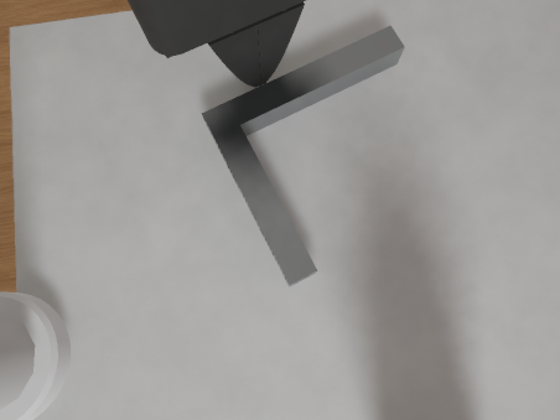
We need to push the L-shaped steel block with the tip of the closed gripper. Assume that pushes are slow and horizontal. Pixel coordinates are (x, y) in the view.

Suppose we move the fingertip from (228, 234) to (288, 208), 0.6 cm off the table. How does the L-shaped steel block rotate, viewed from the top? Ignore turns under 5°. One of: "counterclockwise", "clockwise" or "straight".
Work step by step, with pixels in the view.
In the view, it goes mostly right.
The center of mass is at (288, 135).
The push's line passes below the center of mass.
Pushing right, below the center of mass, turns it counterclockwise.
Answer: counterclockwise
